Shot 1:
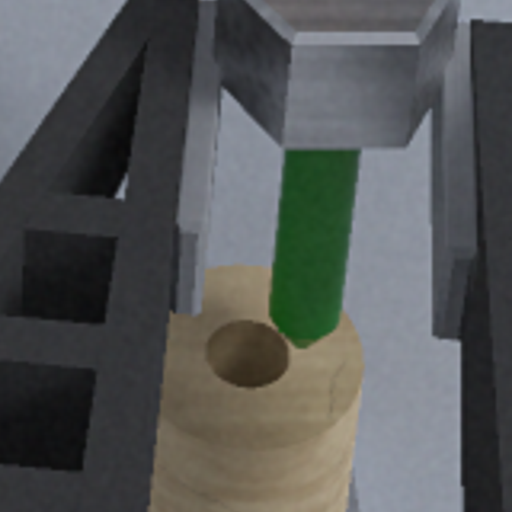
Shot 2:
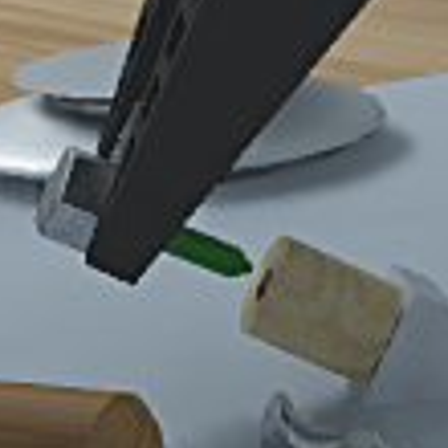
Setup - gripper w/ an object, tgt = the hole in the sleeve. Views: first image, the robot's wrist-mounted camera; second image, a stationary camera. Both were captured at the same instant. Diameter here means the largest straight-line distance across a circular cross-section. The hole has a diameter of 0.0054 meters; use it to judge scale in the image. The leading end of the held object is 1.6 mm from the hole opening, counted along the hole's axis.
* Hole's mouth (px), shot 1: (248, 353)
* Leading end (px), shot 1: (301, 342)
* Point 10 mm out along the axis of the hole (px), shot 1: (257, 242)
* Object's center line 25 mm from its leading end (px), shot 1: (335, 36)
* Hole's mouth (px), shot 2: (264, 283)
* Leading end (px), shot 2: (252, 270)
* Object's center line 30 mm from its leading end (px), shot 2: (52, 189)
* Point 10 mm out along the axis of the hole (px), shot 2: (198, 254)
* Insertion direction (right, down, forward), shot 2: [0.91, 0.40, 0.08]
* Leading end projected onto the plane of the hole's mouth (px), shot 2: (262, 274)
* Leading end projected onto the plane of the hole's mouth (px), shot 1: (299, 359)

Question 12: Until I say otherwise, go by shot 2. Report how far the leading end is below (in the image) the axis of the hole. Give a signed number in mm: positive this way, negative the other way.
-1.0

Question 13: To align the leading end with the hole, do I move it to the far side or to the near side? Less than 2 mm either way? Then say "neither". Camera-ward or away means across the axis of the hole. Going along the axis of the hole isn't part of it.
Near side

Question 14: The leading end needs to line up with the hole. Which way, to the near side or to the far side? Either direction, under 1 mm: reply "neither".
Near side

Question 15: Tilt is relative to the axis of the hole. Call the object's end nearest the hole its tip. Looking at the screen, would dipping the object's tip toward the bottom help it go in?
Yes

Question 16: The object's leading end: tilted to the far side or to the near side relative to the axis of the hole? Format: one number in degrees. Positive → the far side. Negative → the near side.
-0.9
